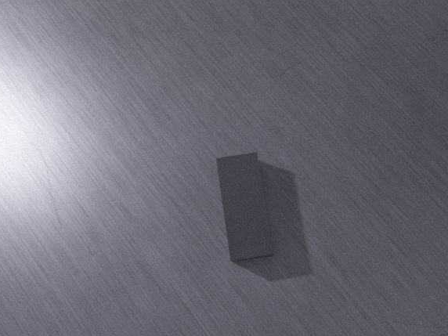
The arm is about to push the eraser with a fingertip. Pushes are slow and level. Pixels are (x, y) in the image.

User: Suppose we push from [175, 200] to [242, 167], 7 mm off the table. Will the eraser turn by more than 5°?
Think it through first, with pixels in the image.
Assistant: In the image, it goes mostly right.
The center of mass is at [244, 207].
The push's line passes above the center of mass.
Pushing right, above the center of mass, turns it clockwise.
Answer: Yes.
